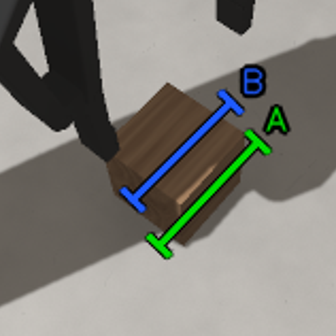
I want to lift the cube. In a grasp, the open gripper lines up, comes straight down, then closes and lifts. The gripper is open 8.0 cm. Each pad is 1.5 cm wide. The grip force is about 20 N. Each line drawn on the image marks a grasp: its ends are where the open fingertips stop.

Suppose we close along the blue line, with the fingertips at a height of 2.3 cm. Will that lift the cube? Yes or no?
Yes
